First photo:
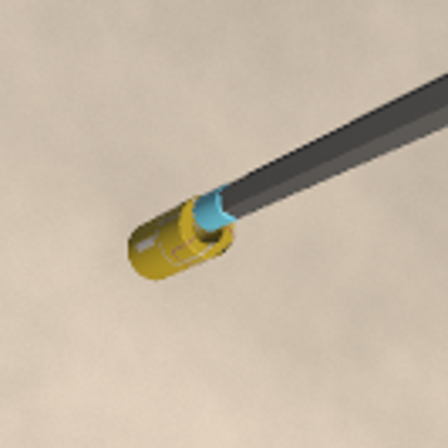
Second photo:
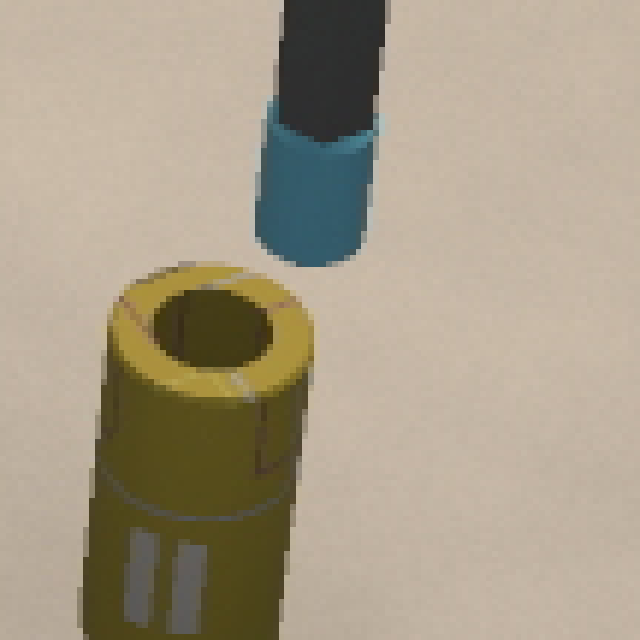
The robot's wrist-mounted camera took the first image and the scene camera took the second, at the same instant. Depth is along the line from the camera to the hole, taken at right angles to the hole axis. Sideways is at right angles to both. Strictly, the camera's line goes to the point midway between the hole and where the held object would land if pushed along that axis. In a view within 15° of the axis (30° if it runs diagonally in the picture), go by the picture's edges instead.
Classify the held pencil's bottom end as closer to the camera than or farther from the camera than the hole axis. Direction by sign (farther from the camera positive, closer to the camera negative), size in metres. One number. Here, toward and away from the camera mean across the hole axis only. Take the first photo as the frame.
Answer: -0.0056
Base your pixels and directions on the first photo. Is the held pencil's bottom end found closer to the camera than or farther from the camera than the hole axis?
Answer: Closer
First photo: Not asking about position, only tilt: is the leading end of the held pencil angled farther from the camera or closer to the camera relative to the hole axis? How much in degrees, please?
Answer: 0°
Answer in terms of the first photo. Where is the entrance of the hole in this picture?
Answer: (208, 226)
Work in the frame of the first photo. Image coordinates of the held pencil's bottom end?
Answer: (206, 214)
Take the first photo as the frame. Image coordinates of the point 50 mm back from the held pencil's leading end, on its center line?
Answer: (337, 152)
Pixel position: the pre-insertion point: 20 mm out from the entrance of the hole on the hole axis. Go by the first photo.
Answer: (251, 205)
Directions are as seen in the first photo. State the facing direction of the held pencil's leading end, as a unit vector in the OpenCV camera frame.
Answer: [-0.47, 0.03, 0.88]
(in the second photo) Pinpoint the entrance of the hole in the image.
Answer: (212, 329)
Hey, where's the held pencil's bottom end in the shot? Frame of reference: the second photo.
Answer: (308, 238)
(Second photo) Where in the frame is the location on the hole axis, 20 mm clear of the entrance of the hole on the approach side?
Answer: (235, 126)
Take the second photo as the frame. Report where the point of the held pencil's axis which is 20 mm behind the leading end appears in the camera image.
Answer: (333, 29)
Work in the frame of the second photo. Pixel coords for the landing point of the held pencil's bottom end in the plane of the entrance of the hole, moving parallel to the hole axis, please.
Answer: (295, 341)
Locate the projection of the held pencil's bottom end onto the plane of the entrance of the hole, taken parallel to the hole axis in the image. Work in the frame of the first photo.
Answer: (185, 224)
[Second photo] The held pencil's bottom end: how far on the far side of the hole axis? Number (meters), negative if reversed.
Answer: -0.0003
